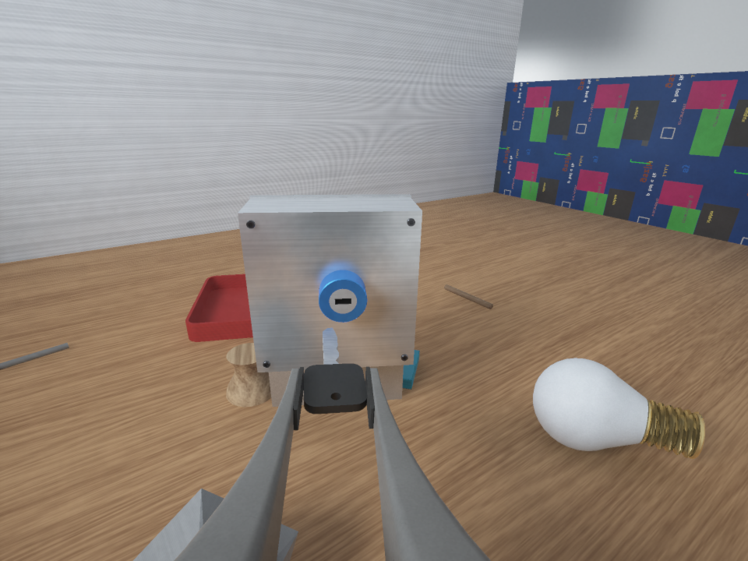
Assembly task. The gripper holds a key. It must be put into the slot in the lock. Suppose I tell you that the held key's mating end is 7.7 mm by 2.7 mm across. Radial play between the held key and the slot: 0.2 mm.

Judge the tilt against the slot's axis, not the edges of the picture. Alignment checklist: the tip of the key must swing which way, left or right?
right
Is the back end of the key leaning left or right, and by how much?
Right, 2°
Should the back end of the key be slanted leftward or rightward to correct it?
It should be slanted leftward.
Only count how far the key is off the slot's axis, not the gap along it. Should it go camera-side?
Yes.
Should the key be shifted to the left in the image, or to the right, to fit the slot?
It should be shifted to the right.
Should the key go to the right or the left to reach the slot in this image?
The right
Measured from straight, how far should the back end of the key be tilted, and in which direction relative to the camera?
4°, toward the camera
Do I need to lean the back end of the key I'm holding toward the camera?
Yes.
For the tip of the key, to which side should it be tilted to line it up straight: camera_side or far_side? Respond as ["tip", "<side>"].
["tip", "far_side"]
